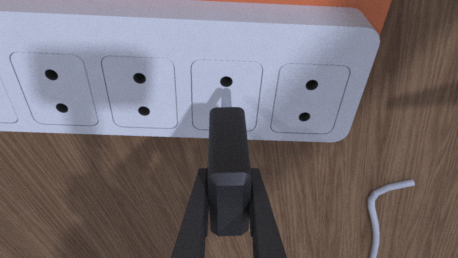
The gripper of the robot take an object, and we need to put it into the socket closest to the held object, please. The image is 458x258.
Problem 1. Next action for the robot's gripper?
Twist the object 3 deg clockwise, as seen from its tail end. Then push it straight in.
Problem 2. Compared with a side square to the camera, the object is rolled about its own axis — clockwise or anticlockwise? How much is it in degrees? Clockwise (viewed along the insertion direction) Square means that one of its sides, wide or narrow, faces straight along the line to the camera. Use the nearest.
clockwise, 1 deg
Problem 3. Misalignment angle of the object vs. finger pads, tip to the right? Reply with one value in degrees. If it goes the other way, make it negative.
-2
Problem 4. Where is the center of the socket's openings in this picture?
(225, 98)
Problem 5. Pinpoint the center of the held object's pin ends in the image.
(226, 108)
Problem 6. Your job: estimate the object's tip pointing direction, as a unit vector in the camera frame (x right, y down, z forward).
[-0.03, -0.62, 0.78]
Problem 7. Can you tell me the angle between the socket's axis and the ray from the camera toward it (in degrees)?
35 deg
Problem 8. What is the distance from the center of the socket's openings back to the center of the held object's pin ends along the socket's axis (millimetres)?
8.1 mm
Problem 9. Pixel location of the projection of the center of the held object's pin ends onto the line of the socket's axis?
(225, 108)
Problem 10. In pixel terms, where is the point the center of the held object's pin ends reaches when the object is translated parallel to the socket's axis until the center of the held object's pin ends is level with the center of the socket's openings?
(226, 98)
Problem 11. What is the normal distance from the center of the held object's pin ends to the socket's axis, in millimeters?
0.4 mm
